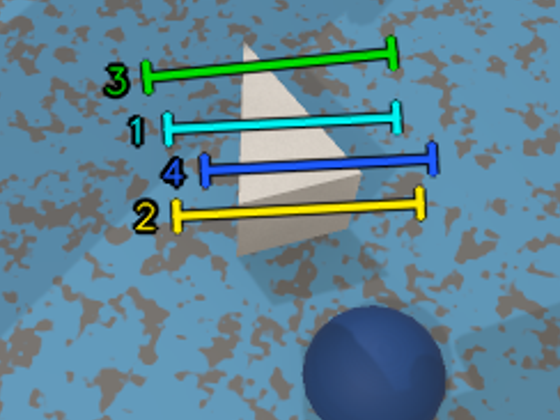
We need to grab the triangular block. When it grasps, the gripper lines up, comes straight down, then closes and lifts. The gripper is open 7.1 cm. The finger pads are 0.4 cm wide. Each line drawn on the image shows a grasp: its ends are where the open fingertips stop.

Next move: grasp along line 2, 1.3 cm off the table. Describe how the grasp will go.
It's held firmly, and lifts cleanly.
